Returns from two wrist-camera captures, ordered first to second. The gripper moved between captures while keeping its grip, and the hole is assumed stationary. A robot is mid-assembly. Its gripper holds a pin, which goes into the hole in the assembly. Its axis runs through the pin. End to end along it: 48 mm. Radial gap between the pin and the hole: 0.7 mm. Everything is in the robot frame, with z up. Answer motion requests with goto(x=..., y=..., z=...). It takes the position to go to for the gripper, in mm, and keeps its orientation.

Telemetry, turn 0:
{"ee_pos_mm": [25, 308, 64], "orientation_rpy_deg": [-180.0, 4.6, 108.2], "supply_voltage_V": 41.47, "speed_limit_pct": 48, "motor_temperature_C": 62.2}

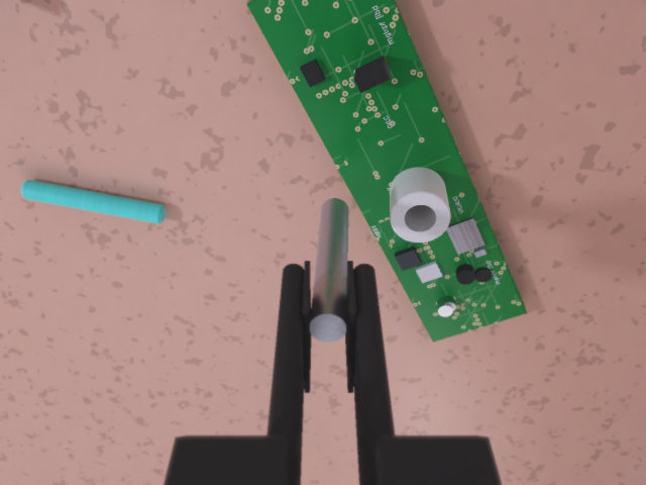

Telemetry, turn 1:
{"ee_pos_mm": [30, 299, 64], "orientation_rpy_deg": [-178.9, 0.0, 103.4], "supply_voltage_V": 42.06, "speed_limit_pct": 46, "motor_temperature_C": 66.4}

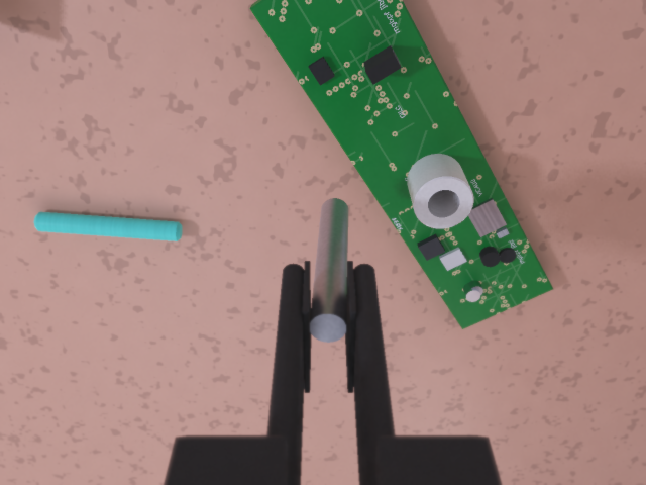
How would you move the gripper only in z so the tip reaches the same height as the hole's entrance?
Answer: goto(x=30, y=299, z=59)

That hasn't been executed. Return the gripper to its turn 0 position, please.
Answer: goto(x=25, y=308, z=64)
